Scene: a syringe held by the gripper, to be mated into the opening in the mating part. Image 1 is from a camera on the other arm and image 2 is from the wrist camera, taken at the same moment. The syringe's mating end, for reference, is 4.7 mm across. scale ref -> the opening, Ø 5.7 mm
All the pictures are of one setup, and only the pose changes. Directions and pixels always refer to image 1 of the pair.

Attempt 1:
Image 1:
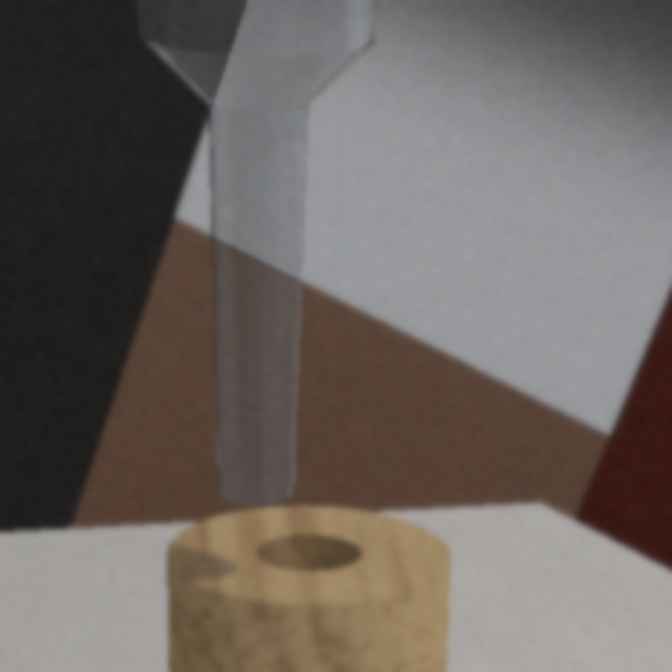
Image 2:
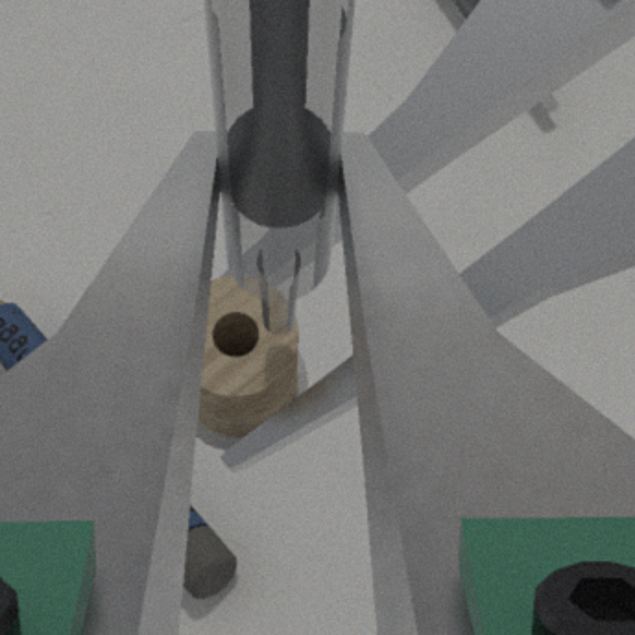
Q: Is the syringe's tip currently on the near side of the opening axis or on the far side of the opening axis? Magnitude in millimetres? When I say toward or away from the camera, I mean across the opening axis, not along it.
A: 4.4 mm to the near side
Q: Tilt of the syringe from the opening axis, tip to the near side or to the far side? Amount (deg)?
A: 0.2° to the far side
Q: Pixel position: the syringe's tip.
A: (255, 493)

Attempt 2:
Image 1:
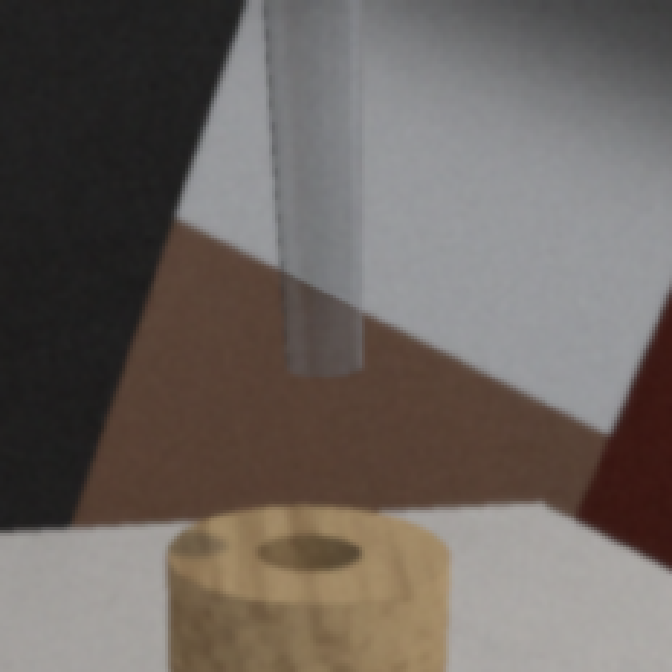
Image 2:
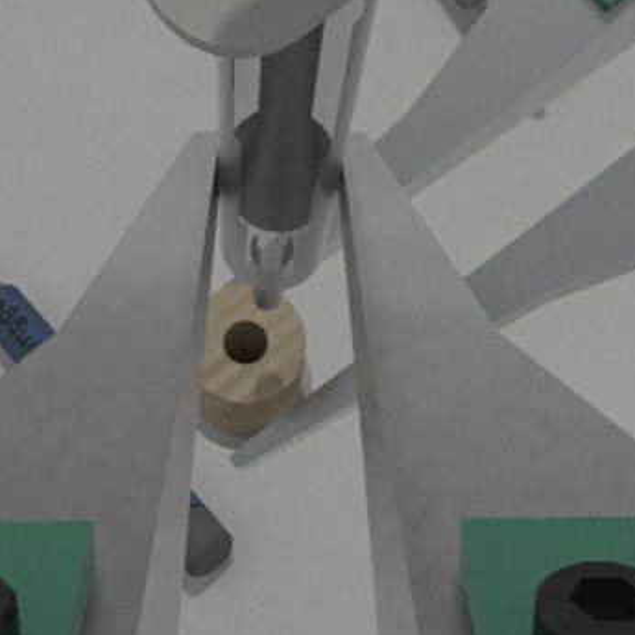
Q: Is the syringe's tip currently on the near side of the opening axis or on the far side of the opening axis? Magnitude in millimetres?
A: 3.7 mm to the near side
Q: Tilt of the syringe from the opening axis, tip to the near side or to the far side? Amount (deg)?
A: 0.6° to the near side
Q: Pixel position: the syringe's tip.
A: (324, 366)

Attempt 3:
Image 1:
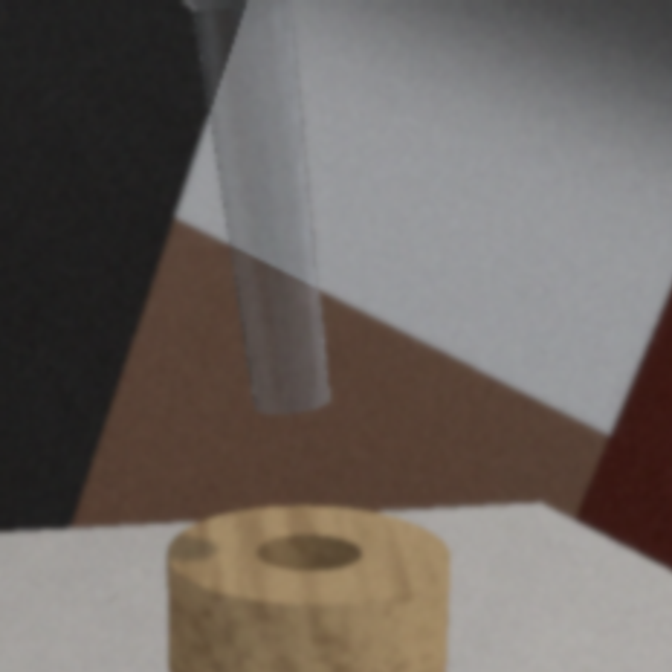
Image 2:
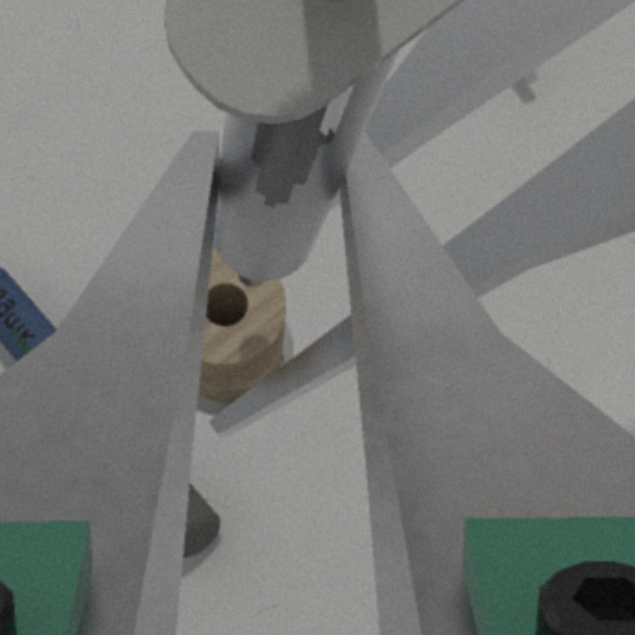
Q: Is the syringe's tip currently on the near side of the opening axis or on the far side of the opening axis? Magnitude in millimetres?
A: 3.5 mm to the near side
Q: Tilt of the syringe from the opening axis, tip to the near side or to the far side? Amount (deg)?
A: 1.4° to the near side
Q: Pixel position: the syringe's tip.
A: (292, 403)

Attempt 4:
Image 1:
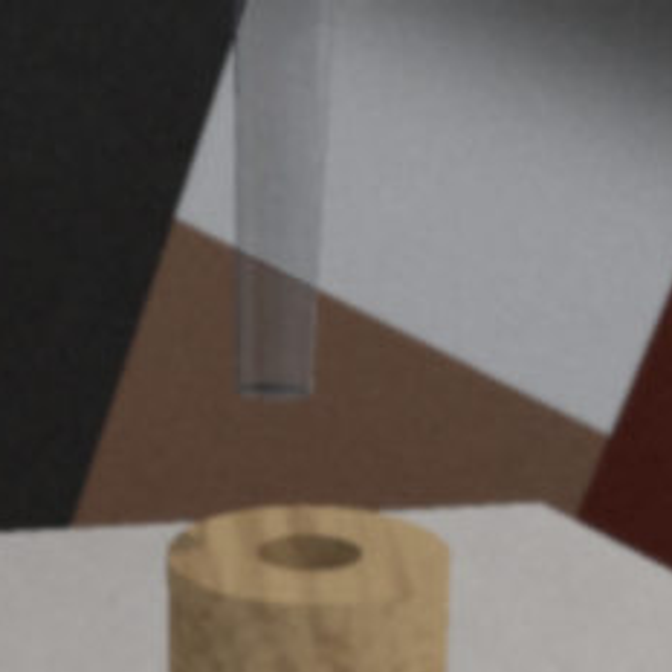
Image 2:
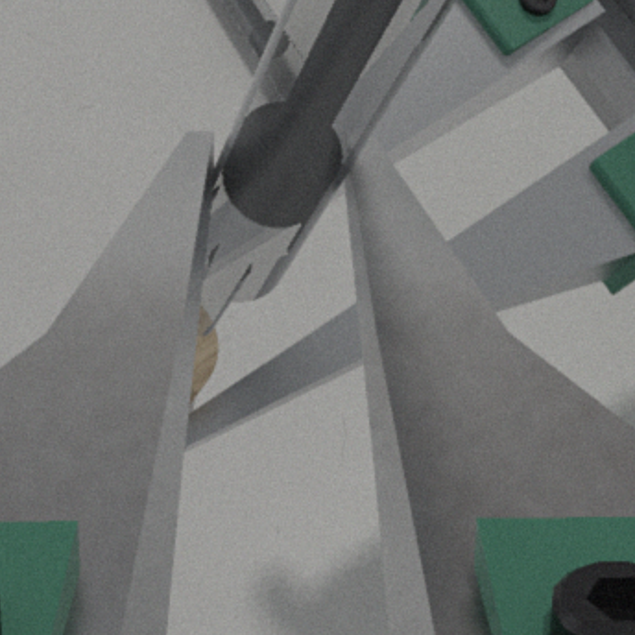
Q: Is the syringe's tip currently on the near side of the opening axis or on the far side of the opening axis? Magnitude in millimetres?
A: 2.6 mm to the near side
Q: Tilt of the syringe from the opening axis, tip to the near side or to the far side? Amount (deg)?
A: 1.8° to the near side
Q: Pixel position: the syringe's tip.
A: (273, 391)

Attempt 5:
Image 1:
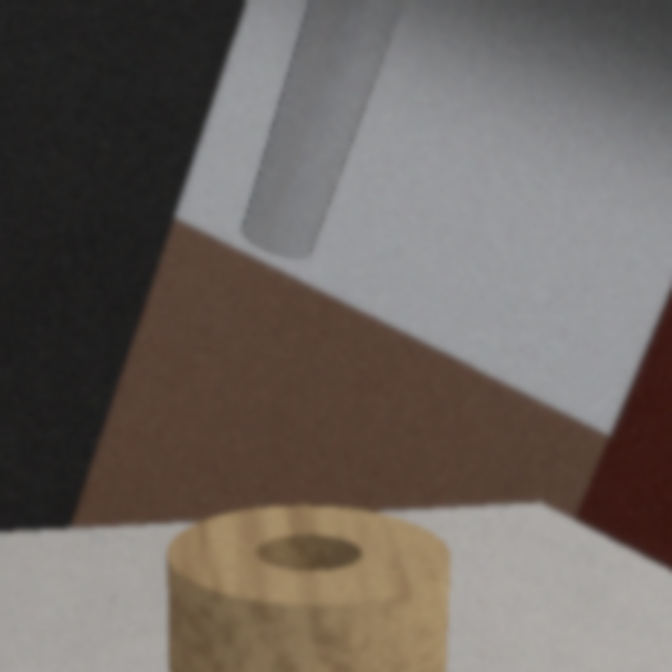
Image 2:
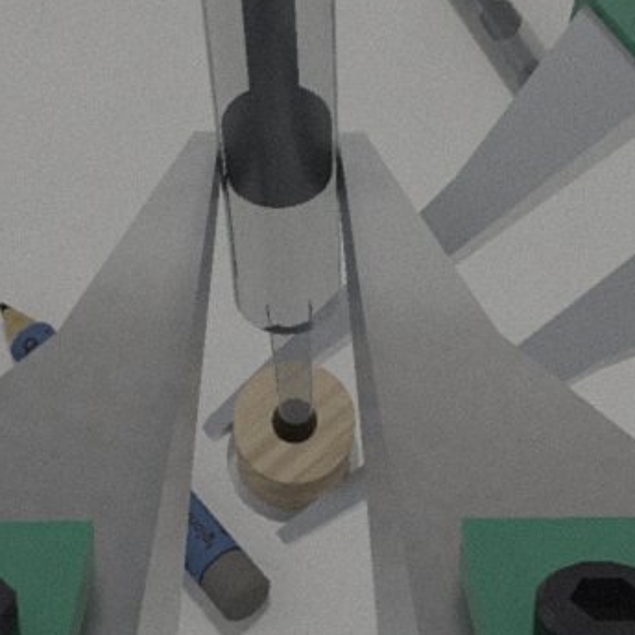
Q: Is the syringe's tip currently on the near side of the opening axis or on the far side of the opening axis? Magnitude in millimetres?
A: 1.4 mm to the far side
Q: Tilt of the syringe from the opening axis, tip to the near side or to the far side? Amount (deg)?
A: 9.5° to the far side
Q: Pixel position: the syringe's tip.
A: (276, 241)

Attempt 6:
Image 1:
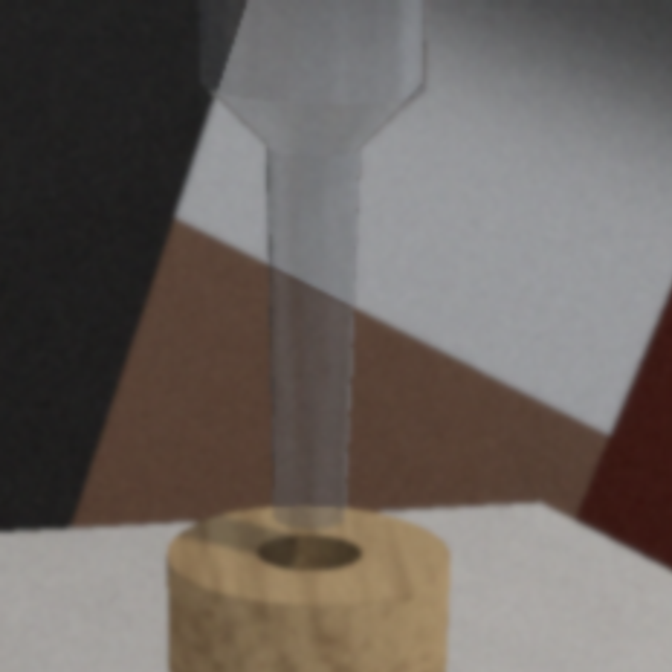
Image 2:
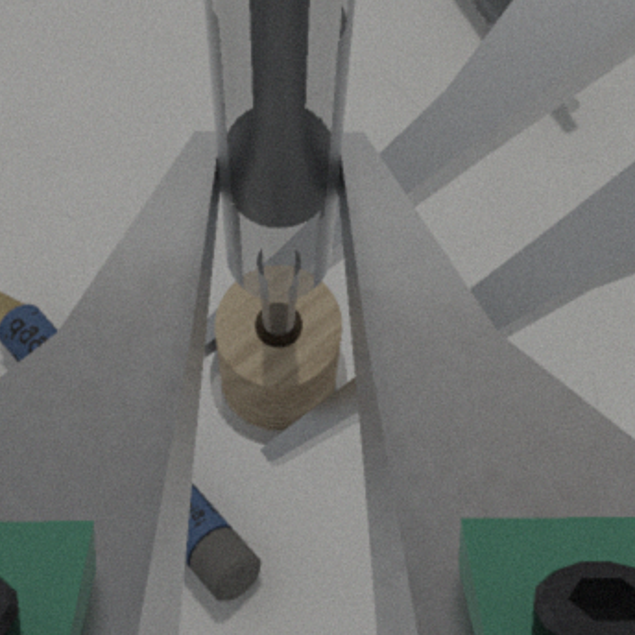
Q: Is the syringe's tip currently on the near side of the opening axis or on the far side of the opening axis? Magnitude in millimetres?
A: 0.0 mm
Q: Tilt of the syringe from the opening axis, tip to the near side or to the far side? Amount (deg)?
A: 0.0°
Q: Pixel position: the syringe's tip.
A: (309, 517)
